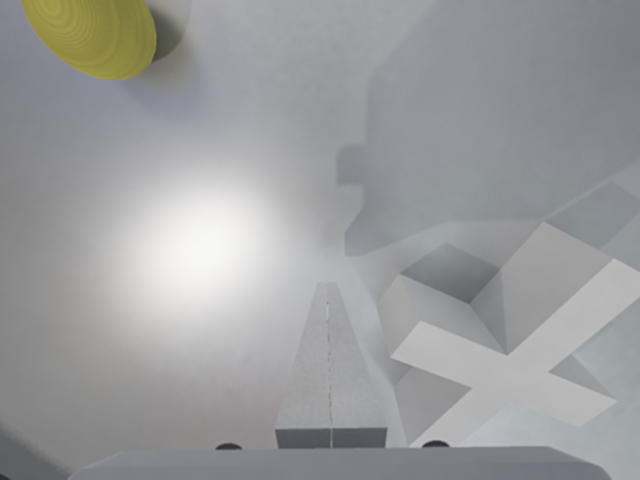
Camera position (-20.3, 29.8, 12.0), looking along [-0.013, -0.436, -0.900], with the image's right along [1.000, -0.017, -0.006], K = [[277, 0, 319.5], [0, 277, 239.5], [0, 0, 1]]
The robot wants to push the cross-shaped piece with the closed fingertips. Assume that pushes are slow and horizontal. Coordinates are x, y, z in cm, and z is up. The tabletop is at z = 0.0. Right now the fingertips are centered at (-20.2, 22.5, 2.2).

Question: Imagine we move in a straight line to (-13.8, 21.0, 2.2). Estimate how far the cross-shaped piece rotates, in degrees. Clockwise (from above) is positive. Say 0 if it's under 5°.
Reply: 10
